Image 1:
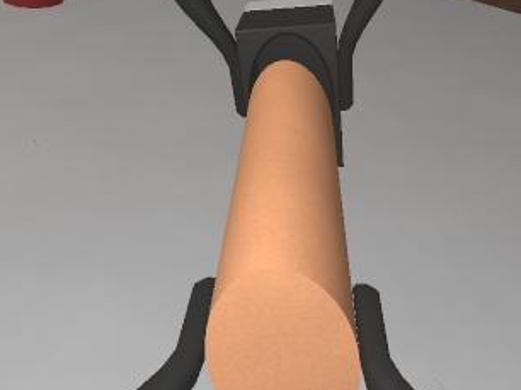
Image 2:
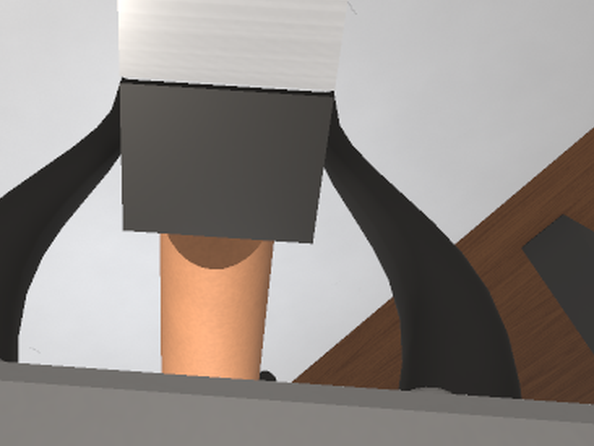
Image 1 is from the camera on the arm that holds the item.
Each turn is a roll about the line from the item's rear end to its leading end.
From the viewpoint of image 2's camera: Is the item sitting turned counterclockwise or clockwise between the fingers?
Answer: clockwise

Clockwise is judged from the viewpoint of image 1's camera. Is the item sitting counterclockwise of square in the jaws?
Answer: yes

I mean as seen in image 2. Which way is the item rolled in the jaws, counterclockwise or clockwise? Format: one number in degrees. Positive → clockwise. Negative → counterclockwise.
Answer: 9

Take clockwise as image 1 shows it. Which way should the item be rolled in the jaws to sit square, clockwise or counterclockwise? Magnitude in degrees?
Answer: clockwise, 9°
